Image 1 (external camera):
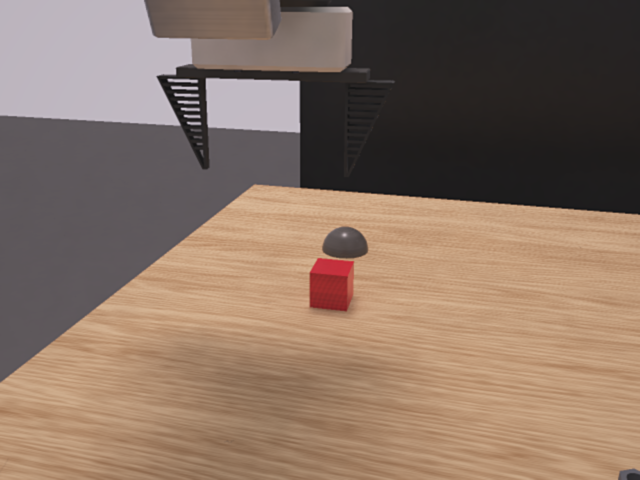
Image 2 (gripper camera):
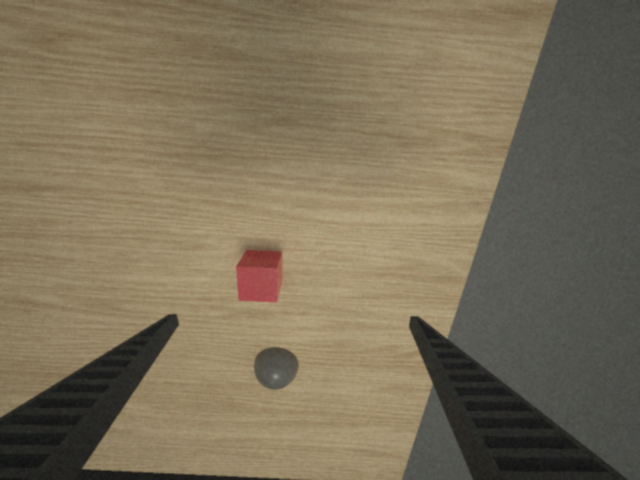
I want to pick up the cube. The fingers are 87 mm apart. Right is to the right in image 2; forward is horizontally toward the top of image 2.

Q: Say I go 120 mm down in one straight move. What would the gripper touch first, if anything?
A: The table
